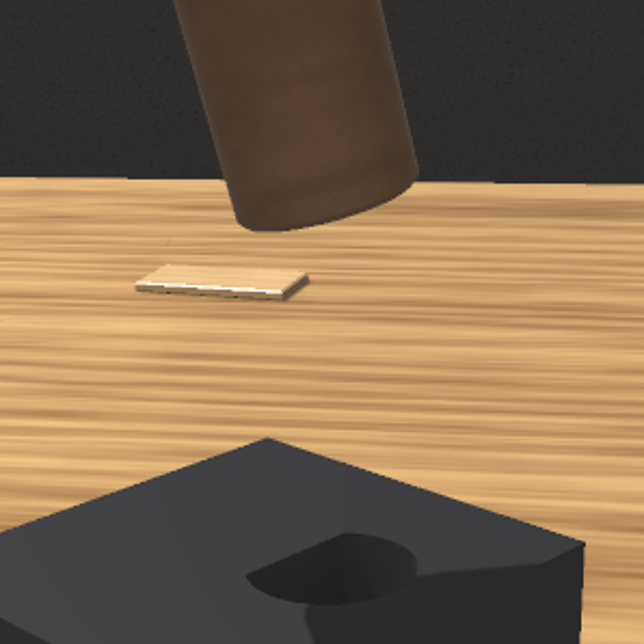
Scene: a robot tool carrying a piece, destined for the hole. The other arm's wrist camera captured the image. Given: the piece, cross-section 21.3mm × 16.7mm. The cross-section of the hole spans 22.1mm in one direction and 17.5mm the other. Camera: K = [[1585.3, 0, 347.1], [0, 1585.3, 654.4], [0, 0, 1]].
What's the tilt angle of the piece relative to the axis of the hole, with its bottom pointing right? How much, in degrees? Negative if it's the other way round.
+13

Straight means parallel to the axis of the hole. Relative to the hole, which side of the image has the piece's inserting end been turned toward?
Right

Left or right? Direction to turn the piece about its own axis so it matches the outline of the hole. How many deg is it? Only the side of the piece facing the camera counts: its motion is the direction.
Right, 35 degrees
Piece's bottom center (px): [328, 201]
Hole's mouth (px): [331, 566]
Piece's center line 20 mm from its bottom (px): [281, 18]
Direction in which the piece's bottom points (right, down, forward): [0.25, 0.85, 0.47]
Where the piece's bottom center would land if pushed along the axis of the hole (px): [339, 569]
